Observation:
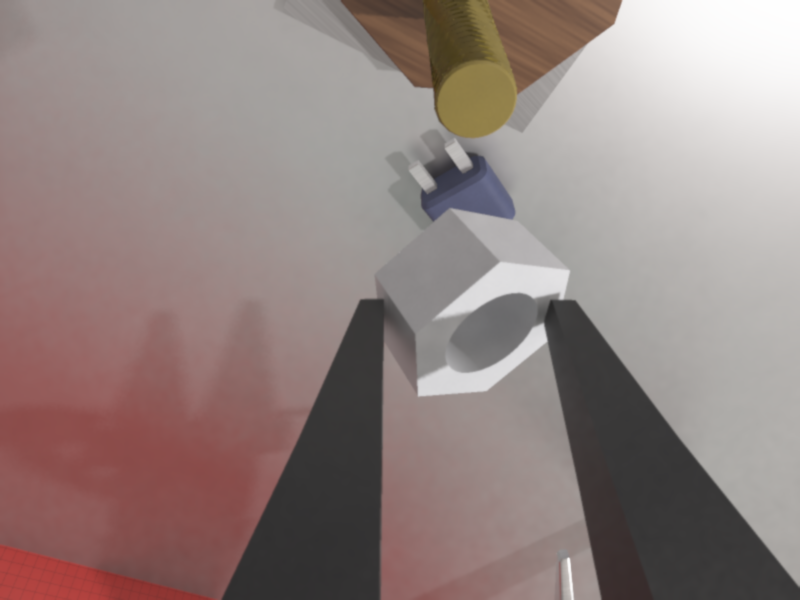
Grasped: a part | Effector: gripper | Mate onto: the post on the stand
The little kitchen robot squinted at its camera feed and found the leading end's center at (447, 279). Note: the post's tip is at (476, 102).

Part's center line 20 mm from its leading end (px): (491, 333)
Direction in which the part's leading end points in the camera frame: [-0.44, -0.63, 0.64]

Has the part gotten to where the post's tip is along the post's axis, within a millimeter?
No
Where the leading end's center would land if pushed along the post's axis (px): (436, 170)

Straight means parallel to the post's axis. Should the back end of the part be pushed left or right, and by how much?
Left, 25.3°

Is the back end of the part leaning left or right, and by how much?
Right, 25.3°

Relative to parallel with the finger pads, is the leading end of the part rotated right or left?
Left

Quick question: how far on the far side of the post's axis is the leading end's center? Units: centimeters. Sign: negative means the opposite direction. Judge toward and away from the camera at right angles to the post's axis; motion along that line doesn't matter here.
1.9

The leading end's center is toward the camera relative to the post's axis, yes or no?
No
